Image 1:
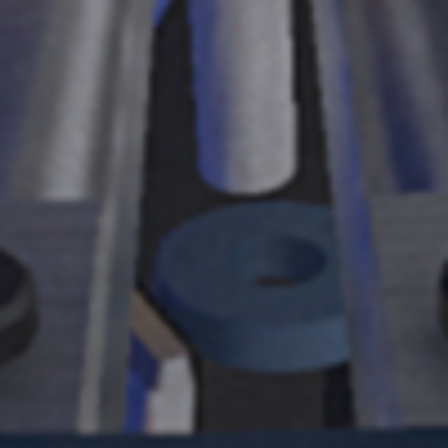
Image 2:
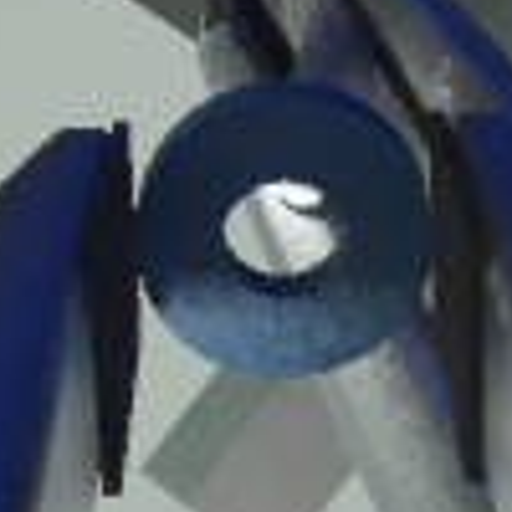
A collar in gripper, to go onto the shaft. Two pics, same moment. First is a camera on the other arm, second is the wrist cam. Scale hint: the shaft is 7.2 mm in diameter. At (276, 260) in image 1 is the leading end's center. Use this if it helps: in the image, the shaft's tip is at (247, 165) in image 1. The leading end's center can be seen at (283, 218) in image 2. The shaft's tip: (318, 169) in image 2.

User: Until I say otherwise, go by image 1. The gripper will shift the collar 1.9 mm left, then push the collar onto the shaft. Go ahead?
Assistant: Not yet. Swing the collar's tail end 2° right and 6° away from the camera, pivoting on its leading end. Then make that move, and guide it straight on.
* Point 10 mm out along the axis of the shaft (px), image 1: (252, 266)
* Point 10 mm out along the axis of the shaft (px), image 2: (311, 210)
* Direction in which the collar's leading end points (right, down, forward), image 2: [0.01, -0.28, 0.96]
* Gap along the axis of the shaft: 9.7 mm
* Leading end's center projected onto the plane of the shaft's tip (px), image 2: (292, 178)
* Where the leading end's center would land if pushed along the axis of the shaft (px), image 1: (272, 162)
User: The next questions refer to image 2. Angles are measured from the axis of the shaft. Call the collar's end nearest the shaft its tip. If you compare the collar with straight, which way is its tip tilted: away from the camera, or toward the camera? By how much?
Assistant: Toward the camera, 3 degrees
